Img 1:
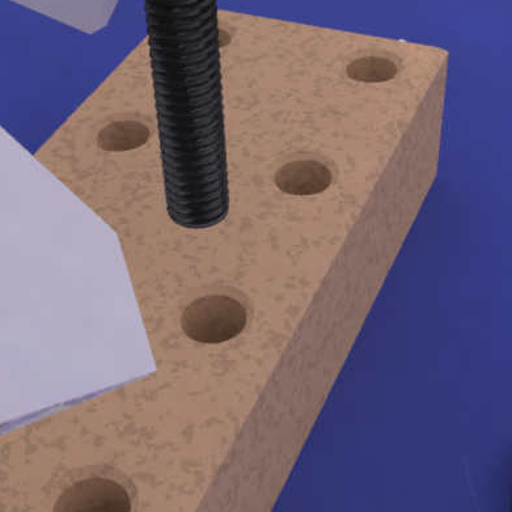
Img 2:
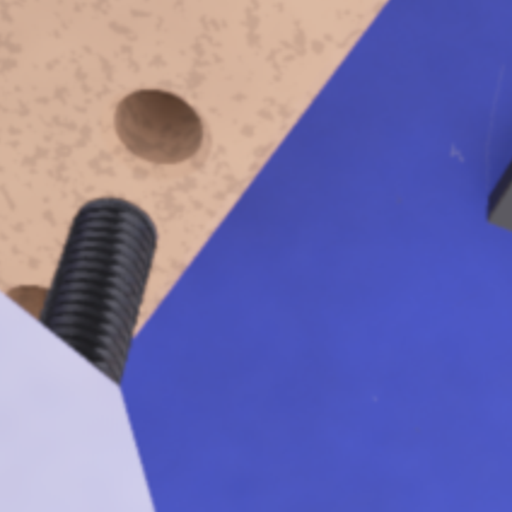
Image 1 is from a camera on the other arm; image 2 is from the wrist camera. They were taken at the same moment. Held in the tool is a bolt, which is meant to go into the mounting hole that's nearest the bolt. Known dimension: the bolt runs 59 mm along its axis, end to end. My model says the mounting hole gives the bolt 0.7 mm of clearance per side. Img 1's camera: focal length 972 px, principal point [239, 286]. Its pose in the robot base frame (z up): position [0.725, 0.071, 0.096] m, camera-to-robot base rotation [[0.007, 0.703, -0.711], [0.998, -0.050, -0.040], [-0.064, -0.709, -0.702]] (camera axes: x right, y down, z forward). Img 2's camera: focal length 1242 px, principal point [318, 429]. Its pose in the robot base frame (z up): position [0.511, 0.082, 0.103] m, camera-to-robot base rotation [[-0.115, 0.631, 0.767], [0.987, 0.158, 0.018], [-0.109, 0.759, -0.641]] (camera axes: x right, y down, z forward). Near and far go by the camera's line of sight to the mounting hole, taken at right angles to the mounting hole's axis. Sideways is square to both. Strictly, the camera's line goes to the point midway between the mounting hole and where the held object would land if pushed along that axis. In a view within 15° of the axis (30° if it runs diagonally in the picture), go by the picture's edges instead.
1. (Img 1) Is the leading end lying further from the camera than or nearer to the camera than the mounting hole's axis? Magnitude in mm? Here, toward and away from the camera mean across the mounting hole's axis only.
Further, 2.3 mm
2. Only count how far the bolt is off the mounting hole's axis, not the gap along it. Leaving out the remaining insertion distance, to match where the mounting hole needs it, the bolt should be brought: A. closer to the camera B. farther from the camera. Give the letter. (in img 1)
A
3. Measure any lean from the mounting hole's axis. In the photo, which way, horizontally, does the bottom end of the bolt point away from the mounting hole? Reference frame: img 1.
Left
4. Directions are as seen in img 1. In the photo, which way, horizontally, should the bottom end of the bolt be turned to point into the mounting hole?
Right
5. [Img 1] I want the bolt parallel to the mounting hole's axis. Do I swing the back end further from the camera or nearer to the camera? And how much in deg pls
Nearer, 2°
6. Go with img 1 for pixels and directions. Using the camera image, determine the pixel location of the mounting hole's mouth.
[212, 313]
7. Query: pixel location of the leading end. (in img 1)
[198, 210]
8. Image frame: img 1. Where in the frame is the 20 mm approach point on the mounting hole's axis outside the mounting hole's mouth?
[202, 224]
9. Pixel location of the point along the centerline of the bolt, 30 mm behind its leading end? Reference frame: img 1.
[183, 37]
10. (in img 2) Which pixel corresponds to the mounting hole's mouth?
[156, 134]
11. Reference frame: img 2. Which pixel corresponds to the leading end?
[116, 229]
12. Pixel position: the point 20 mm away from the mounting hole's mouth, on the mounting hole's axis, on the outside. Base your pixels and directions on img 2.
[122, 239]
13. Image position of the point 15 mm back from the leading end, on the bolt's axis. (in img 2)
[88, 319]
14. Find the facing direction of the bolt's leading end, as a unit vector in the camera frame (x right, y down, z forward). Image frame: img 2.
[0.08, -0.74, 0.67]
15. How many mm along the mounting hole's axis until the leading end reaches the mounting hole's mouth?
21.0 mm
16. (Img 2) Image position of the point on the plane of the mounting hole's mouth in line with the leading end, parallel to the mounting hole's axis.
[152, 118]
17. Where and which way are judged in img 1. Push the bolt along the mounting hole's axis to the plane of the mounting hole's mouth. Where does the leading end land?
[210, 303]
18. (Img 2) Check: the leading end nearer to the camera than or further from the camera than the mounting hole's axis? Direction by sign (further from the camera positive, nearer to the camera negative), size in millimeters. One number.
-2.1
